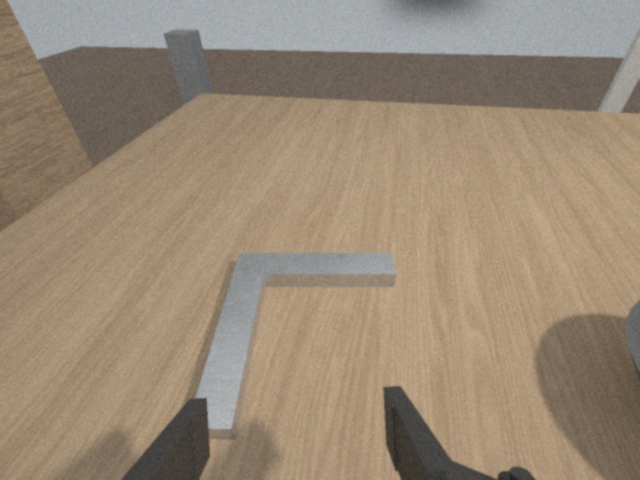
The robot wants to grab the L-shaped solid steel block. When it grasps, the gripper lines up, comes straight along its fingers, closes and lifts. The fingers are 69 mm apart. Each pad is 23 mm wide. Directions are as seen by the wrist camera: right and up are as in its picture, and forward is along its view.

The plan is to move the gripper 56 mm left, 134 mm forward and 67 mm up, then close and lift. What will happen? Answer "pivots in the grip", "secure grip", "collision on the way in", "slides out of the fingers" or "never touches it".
never touches it
